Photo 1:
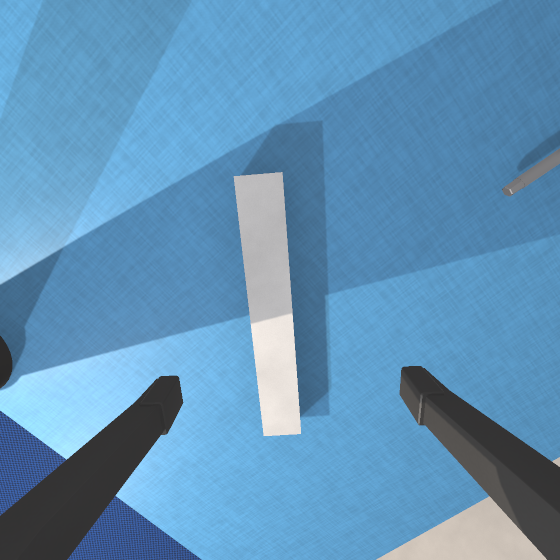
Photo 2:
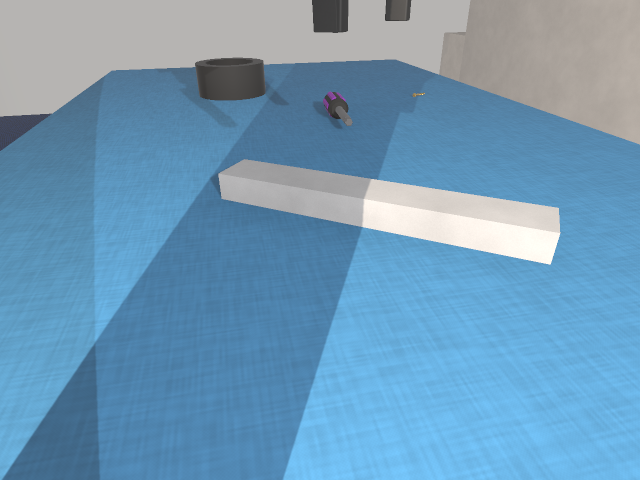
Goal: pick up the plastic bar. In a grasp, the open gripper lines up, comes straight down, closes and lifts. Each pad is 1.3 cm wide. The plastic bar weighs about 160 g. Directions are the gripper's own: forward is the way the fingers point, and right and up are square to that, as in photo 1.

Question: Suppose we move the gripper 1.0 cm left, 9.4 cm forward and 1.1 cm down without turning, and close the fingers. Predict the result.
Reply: The fingers miss it, and close on air.

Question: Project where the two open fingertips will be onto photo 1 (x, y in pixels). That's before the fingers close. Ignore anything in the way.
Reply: [211, 326] and [337, 321]

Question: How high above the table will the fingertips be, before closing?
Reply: 2.8 cm

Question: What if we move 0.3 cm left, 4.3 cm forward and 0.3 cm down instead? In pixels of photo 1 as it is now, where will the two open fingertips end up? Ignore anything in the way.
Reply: [201, 349] and [365, 342]

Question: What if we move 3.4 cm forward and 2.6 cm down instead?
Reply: [207, 389] and [373, 383]

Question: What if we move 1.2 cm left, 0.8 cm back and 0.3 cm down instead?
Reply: [149, 407] and [380, 398]

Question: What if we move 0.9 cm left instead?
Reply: [163, 390] and [381, 381]

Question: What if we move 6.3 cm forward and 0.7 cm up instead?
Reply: [213, 321] and [361, 315]

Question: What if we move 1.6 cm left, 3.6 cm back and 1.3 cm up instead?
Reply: [88, 427] and [399, 416]

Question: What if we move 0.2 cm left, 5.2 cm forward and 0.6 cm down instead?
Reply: [208, 345] and [363, 339]

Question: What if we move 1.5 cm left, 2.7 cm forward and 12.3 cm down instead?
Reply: [200, 519] and [349, 514]
